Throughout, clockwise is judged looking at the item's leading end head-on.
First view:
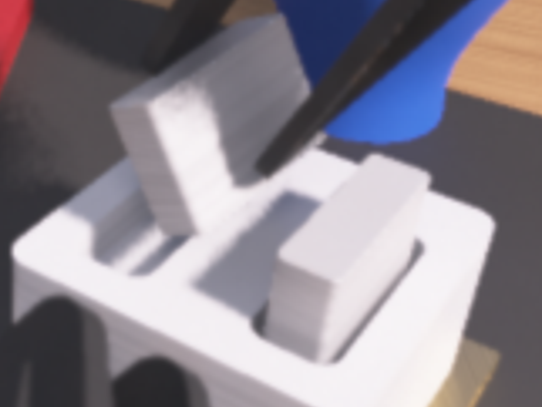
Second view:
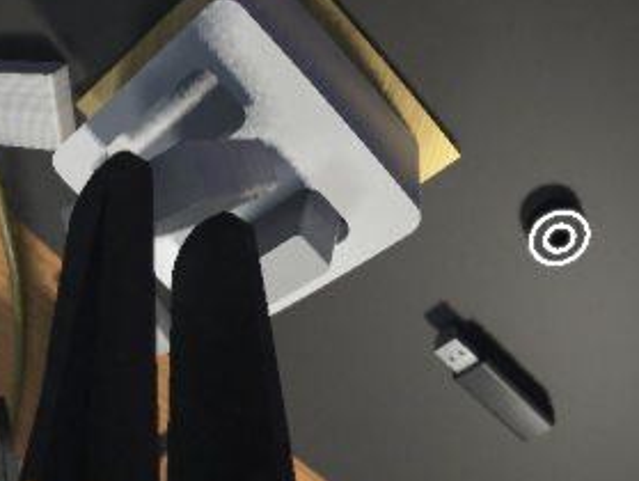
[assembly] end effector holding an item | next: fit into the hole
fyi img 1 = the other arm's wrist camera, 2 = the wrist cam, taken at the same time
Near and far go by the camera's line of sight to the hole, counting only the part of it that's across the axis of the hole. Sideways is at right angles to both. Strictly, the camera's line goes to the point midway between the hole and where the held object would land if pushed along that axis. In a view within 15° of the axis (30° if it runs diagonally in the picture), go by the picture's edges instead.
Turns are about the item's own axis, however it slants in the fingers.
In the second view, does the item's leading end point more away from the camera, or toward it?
Away
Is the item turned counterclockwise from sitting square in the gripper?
Yes
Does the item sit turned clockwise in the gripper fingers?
No
